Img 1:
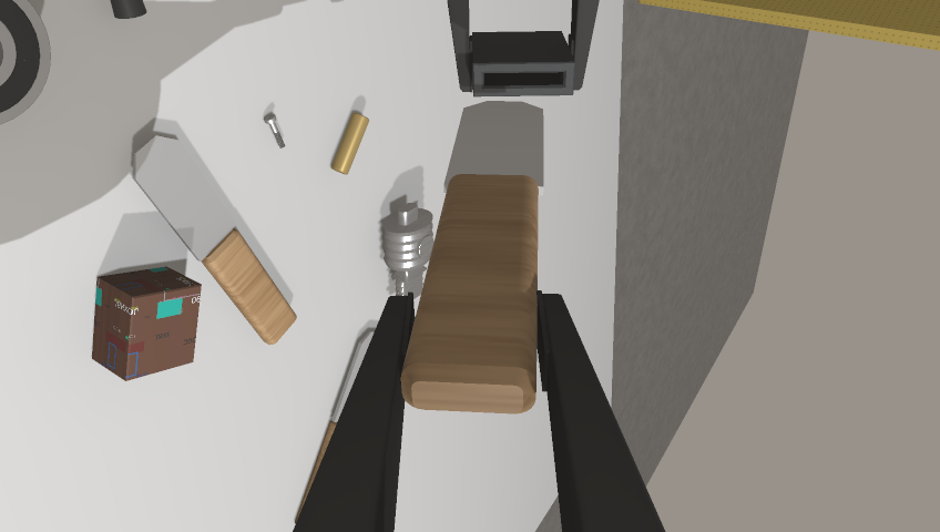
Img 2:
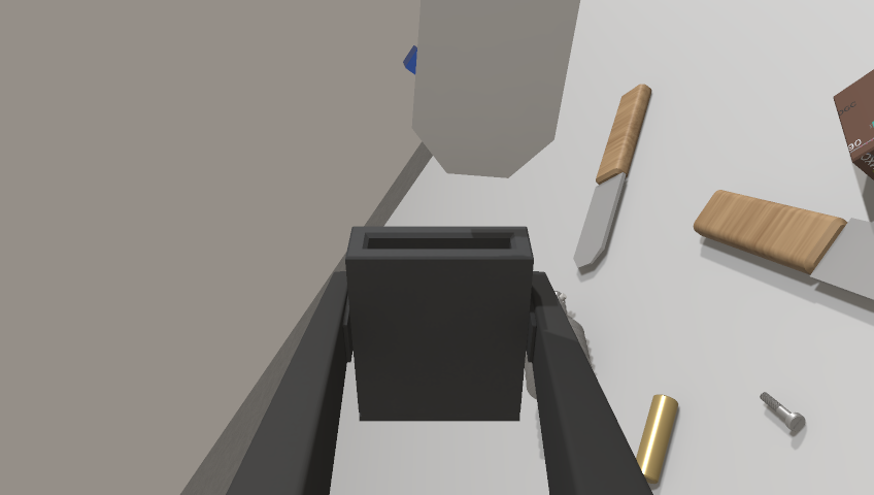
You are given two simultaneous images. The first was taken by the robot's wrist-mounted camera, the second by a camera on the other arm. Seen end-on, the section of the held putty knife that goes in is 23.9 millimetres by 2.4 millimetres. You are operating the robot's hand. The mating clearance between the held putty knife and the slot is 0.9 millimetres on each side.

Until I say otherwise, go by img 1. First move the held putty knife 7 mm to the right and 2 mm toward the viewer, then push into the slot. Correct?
No. Swing the held putty knife's rear end 5° to the right, pivoting on its tip. Then make that move, and slide it straight in.
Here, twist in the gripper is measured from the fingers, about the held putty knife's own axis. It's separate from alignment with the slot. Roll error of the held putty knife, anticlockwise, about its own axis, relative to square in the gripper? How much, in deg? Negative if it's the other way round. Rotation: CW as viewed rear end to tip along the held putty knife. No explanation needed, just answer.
0
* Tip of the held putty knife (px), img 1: (504, 102)
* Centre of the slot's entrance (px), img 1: (523, 79)
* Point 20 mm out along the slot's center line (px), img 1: (528, 100)
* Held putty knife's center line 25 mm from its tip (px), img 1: (500, 133)
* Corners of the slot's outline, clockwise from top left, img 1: (483, 74), (564, 72), (563, 85), (483, 86)
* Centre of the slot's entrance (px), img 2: (439, 240)
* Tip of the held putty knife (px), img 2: (477, 174)
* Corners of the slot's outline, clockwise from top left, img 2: (368, 234), (510, 234), (512, 246), (366, 246)
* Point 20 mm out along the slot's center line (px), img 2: (439, 136)
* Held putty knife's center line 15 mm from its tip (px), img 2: (488, 90)
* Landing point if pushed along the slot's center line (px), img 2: (475, 230)
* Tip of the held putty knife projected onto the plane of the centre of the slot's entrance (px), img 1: (502, 91)
